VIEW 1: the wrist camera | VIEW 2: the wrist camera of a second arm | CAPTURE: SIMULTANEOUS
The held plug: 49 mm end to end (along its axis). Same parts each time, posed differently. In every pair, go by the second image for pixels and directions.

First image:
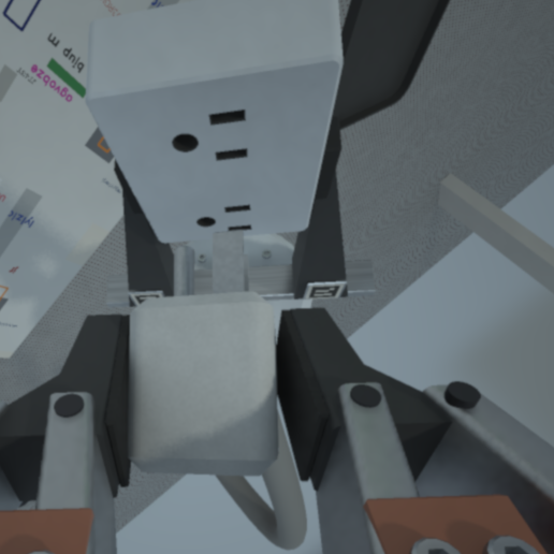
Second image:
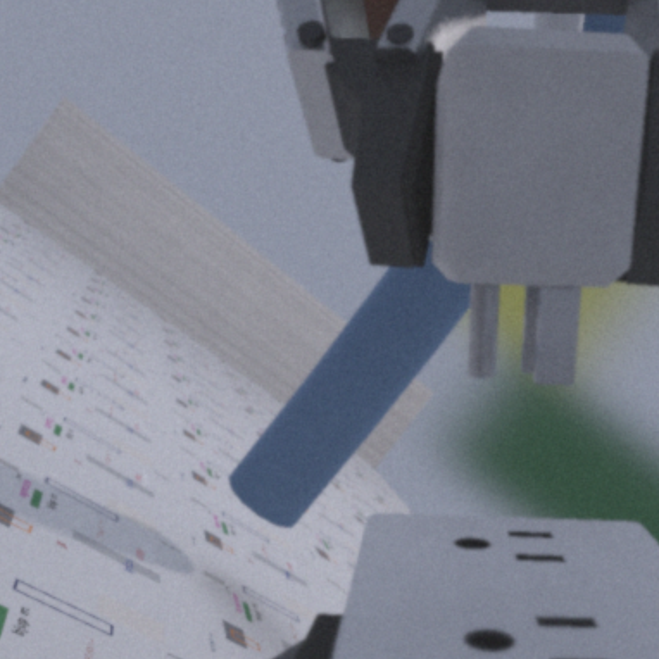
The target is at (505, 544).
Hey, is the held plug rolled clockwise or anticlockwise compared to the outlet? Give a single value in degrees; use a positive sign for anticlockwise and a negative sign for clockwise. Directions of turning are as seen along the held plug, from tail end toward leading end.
3
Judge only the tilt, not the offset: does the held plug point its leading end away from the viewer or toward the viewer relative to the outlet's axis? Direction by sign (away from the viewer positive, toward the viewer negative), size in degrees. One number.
1
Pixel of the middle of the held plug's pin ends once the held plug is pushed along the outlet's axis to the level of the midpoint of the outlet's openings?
(505, 541)
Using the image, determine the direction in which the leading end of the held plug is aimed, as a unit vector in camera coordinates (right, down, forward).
[-0.03, 0.96, 0.27]

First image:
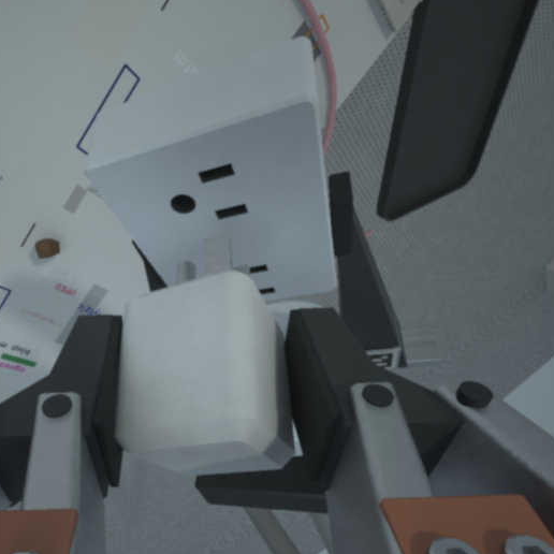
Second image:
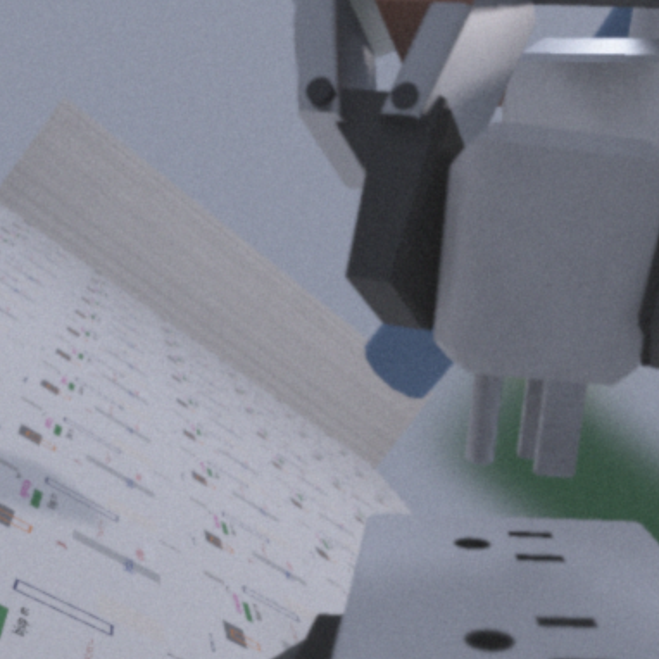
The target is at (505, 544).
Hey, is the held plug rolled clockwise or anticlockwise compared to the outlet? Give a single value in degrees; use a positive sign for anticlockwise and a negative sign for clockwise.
5
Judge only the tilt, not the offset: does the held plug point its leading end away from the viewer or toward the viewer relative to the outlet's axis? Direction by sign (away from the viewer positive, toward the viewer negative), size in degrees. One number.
-1
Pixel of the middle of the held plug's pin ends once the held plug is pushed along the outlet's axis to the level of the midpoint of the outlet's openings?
(508, 552)
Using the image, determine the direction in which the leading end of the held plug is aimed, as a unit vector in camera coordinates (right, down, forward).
[-0.10, 0.97, 0.24]

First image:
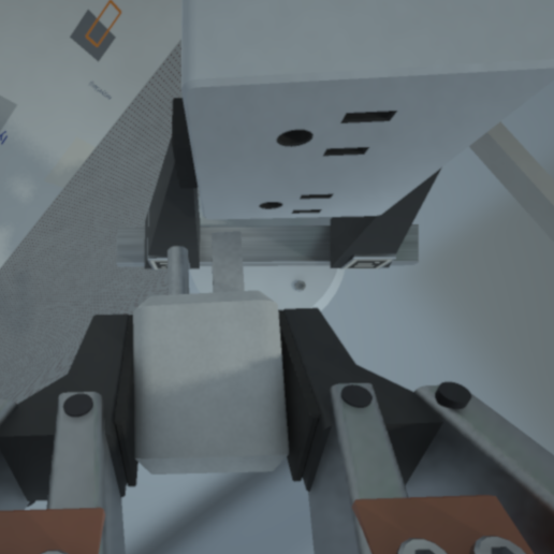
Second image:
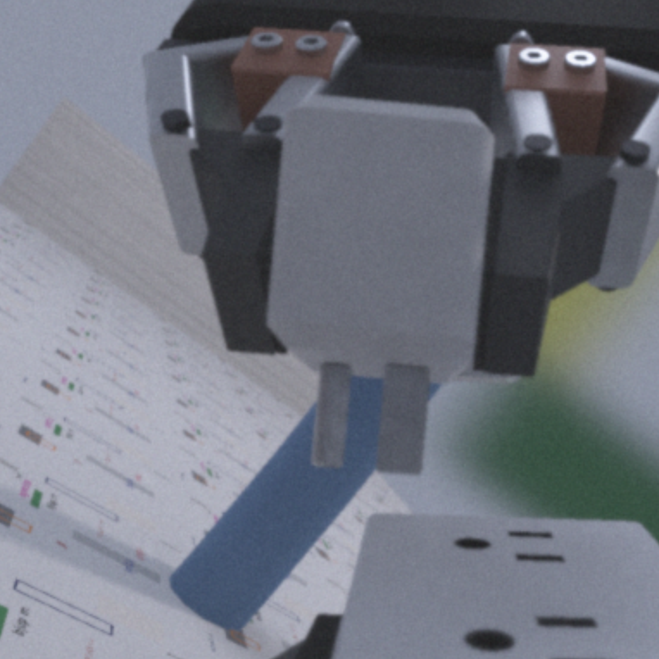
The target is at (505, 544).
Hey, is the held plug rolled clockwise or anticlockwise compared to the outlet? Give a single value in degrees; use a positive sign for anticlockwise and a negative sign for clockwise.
-2
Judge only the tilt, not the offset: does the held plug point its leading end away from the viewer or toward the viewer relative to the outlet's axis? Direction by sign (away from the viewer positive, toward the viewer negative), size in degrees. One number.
-14
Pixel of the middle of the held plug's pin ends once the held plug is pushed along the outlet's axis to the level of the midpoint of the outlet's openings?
(363, 572)
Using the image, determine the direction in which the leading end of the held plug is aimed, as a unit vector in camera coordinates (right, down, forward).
[-0.09, 1.00, 0.01]

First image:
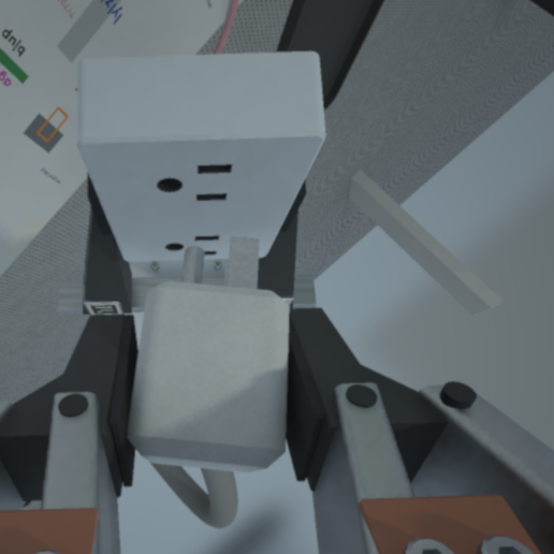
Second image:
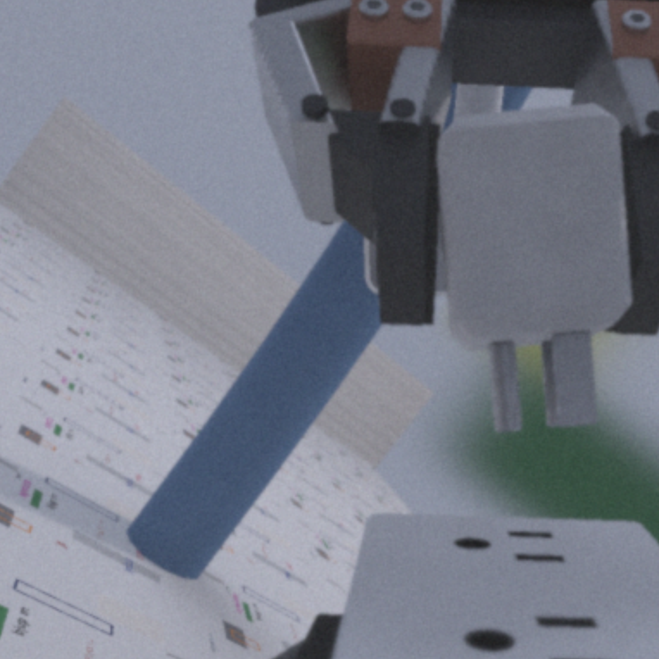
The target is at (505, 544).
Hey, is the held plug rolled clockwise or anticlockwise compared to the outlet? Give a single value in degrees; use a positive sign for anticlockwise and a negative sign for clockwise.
0
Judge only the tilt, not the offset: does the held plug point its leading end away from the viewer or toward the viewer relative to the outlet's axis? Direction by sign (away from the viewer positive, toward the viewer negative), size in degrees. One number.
-9
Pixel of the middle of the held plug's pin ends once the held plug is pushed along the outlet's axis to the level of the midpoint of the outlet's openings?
(534, 537)
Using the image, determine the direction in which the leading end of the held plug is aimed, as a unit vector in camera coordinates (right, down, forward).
[0.09, 0.99, 0.08]
